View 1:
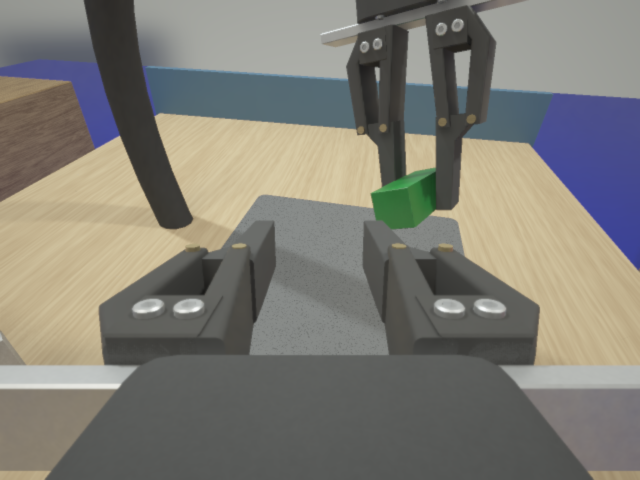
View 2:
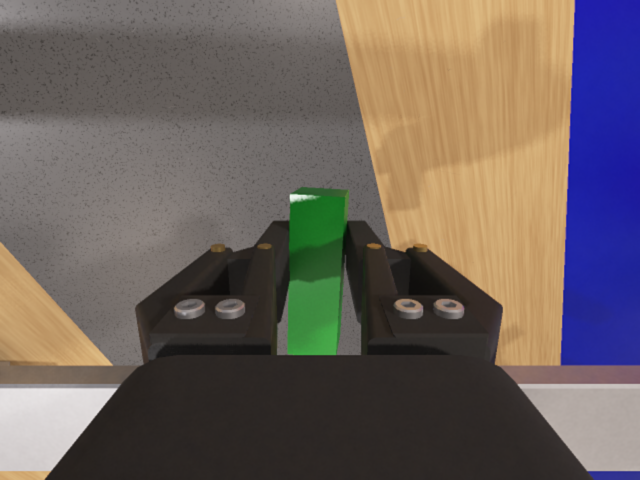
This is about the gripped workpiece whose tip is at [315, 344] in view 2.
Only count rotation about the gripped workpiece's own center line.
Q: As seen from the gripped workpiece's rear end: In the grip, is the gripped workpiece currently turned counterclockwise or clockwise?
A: clockwise
